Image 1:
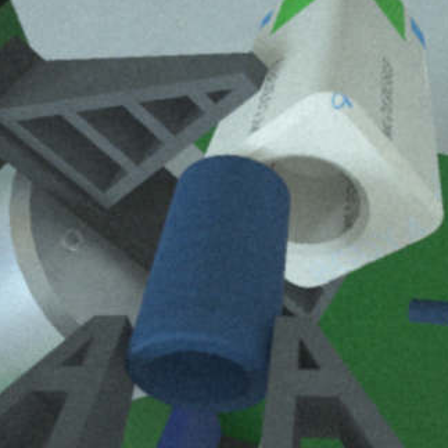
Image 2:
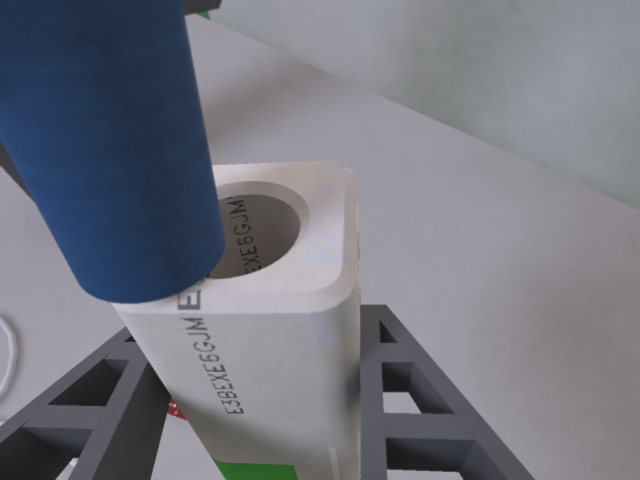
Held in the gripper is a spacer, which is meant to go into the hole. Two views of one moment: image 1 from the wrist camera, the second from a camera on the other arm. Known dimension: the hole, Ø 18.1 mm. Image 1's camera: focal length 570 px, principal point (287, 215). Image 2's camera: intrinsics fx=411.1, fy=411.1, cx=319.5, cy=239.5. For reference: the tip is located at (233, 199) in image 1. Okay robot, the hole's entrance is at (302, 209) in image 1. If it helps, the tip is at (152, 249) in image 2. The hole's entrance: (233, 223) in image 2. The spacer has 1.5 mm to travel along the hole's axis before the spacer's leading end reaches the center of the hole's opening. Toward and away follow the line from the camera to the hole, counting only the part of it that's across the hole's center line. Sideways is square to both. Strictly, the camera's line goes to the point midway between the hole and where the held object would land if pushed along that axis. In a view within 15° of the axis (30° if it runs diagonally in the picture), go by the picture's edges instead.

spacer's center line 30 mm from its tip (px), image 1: (201, 373)
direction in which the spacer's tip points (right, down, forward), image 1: [0.06, -0.70, 0.71]
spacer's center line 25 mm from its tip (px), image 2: (78, 31)
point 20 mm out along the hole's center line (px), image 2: (190, 75)
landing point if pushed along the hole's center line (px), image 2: (157, 258)
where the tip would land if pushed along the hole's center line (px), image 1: (235, 193)

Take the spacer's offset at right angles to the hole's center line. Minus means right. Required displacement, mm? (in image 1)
-10.8 mm

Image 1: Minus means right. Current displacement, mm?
10.8 mm

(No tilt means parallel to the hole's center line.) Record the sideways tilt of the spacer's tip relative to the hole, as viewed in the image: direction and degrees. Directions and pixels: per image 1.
Left, 5°

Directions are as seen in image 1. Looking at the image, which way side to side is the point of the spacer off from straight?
Left

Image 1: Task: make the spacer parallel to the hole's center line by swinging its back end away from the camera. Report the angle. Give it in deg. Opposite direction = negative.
-3

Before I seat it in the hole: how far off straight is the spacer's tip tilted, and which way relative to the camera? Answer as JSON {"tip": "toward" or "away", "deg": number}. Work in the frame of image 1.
{"tip": "toward", "deg": 3}

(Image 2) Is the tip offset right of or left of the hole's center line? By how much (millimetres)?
left, 10.7 mm

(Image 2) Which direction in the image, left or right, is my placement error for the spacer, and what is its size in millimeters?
Left, 10.7 mm
